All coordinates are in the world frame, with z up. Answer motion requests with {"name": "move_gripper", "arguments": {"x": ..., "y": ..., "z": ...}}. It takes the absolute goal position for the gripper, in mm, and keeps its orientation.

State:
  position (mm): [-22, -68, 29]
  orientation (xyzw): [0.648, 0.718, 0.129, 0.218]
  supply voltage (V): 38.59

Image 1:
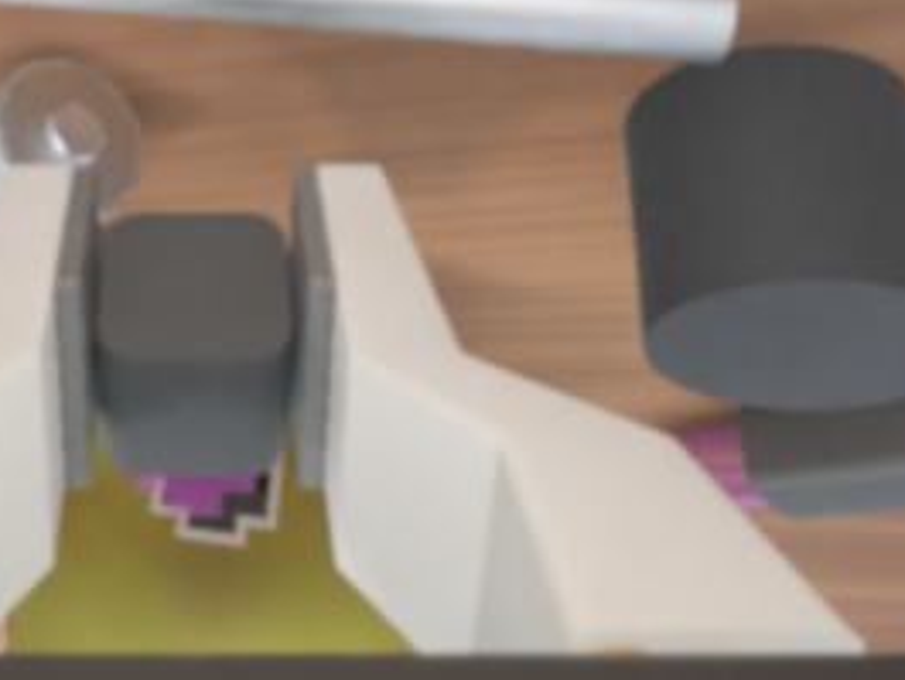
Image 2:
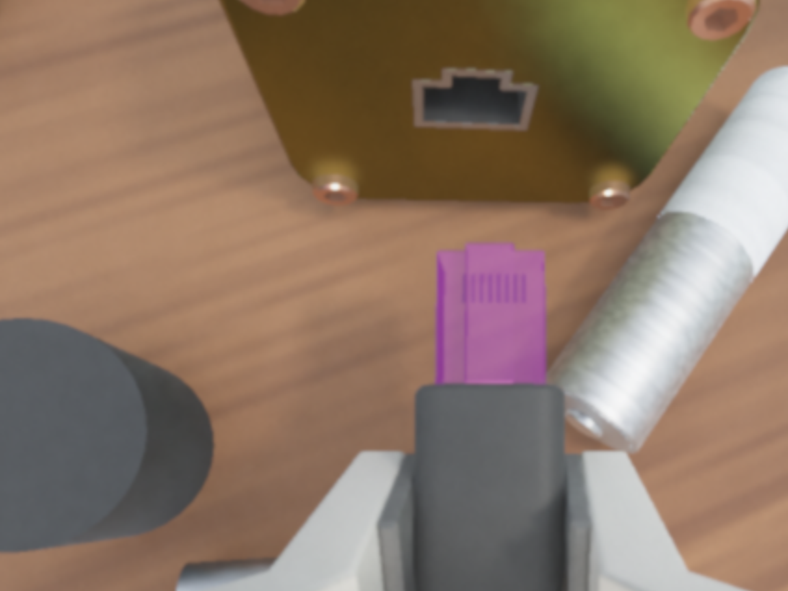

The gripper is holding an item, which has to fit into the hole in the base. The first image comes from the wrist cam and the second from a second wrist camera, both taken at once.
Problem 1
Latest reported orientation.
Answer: [0.648, 0.718, 0.129, 0.218]
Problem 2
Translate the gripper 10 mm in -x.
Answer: {"name": "move_gripper", "arguments": {"x": -32, "y": -68, "z": 29}}
